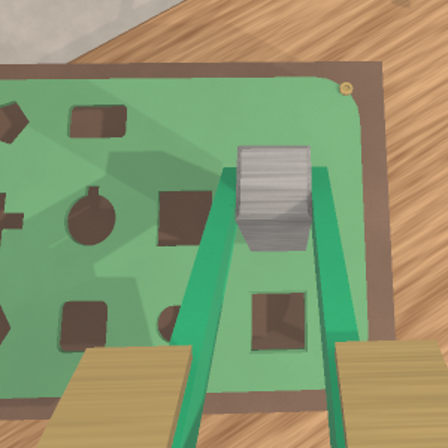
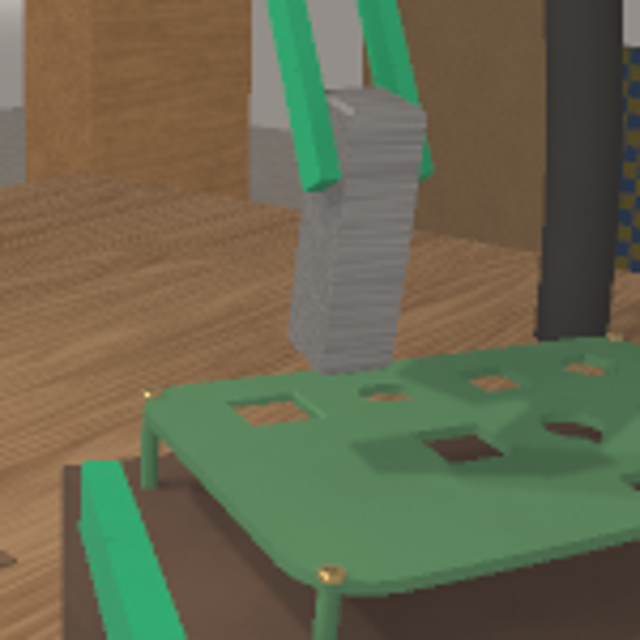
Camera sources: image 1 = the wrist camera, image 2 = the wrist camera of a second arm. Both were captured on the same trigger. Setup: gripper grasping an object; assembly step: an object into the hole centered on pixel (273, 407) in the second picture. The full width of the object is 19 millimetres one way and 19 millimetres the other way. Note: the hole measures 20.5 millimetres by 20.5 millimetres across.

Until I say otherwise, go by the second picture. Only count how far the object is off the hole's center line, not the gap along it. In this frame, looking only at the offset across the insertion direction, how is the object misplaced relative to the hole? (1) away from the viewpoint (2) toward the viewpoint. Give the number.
2
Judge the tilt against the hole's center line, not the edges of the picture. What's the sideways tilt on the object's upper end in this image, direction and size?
Right, 3.8°
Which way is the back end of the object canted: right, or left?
It's canted right.
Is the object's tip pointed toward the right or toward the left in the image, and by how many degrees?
Toward the left, 3.8°
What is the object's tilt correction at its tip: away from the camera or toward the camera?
The tip needs 8.2° toward the camera.
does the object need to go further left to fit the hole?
yes
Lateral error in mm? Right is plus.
15.8 mm
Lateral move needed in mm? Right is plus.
-15.8 mm
